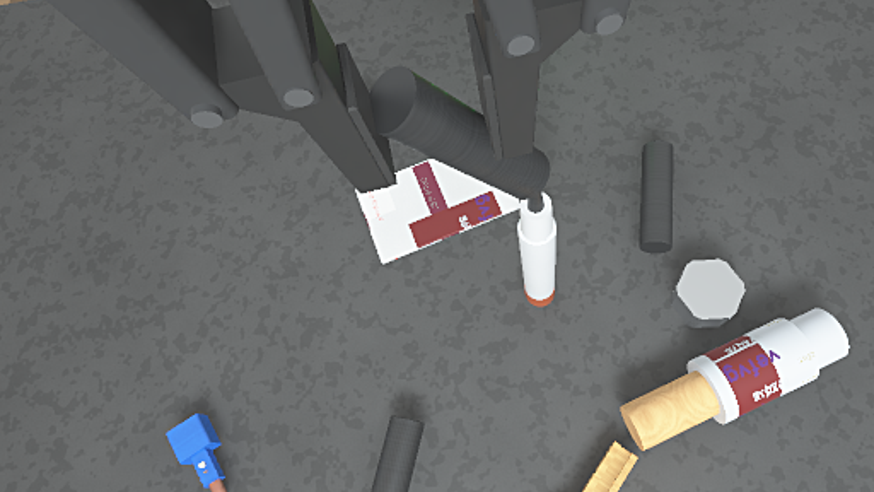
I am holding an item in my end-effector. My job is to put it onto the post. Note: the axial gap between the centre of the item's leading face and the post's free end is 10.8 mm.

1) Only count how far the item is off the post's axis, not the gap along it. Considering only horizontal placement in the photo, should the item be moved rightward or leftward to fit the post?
It should be moved rightward.
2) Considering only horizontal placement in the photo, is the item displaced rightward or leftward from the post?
It's displaced leftward.
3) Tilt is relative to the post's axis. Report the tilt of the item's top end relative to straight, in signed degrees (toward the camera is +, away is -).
+6°
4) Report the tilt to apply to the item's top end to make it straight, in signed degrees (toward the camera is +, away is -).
-6°
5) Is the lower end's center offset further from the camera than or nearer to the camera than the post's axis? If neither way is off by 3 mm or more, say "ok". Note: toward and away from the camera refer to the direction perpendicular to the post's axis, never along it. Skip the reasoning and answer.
ok
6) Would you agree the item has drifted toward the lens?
Yes
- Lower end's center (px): (528, 174)
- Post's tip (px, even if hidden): (534, 188)
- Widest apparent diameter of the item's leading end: 53 px
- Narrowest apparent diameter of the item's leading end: 41 px
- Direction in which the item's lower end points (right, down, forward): [0.56, 0.17, 0.81]
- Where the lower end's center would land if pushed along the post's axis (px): (529, 192)
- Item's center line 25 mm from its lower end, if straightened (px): (524, 123)
